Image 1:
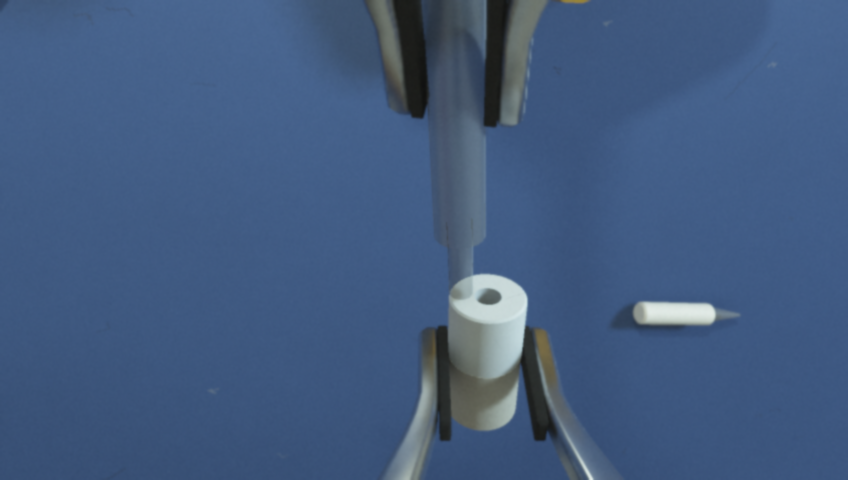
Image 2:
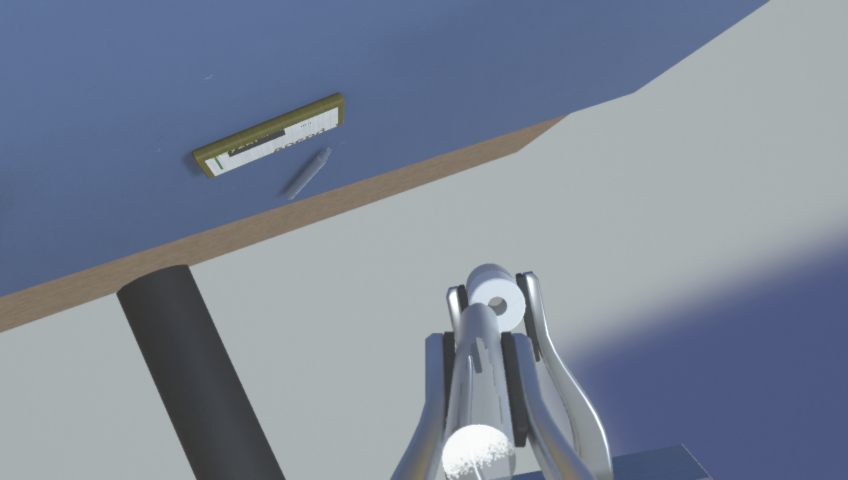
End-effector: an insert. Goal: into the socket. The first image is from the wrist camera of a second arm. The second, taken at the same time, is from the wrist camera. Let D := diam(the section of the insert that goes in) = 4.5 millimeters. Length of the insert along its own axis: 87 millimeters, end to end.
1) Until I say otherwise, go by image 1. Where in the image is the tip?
(461, 292)
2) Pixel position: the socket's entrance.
(488, 296)
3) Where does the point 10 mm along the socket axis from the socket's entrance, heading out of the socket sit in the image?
(491, 252)
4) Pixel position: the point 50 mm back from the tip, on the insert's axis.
(454, 16)
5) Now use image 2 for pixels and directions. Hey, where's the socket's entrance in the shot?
(497, 306)
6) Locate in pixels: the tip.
(478, 310)
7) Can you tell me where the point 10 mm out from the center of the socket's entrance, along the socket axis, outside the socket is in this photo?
(500, 314)
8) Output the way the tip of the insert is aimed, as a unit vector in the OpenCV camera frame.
[0.08, -0.10, 0.99]
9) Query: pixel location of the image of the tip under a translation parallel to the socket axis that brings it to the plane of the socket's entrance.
(478, 309)
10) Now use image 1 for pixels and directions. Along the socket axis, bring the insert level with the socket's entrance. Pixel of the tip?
(461, 296)
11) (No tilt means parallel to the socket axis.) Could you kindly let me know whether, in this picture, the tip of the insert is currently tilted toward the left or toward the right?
The tip is tilted toward the right.
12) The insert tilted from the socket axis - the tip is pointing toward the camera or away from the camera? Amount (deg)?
0 deg
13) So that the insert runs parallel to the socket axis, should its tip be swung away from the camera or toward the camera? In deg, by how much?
0 deg
